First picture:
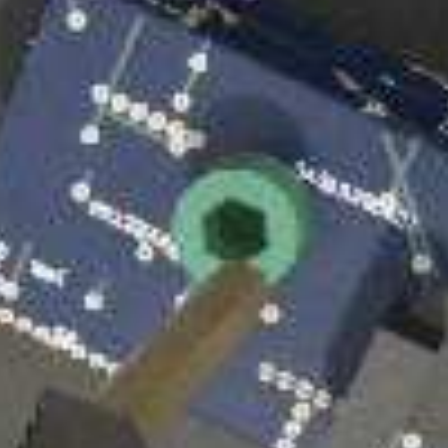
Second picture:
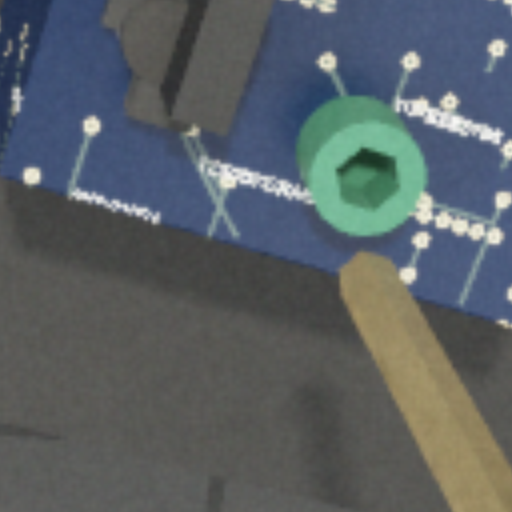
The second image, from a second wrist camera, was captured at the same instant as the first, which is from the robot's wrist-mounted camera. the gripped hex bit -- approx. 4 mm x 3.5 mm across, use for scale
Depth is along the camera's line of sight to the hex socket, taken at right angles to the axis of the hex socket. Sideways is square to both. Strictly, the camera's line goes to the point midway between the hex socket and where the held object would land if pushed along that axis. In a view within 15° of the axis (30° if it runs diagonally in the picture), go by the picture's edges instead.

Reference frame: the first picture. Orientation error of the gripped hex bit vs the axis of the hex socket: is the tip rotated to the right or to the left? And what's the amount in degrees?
Right, 1°
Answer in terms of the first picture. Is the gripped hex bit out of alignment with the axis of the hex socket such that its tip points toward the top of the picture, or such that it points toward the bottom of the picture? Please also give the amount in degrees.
0°
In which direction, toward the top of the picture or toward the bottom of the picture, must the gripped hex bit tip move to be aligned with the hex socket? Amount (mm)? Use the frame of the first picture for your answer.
Down, 0.2 mm
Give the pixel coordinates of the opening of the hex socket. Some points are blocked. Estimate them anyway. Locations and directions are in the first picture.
[234, 232]
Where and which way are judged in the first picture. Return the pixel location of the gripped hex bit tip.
[238, 289]
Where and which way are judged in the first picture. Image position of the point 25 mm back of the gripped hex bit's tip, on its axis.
[137, 400]
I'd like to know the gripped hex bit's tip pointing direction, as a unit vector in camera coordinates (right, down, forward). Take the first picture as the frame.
[0.27, -0.32, 0.91]
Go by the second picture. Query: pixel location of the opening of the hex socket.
[368, 179]
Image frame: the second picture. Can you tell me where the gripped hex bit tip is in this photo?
[366, 277]
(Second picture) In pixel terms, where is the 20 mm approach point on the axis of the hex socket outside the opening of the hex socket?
[428, 290]
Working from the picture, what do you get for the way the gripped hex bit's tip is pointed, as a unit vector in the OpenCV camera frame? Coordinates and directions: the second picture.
[-0.27, -0.52, 0.81]
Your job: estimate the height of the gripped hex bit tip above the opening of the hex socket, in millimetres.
16.4 mm
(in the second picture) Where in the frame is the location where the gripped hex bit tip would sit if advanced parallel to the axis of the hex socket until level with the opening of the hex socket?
[321, 187]
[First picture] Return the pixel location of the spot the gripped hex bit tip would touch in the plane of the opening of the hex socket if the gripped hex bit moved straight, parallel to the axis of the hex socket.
[285, 231]
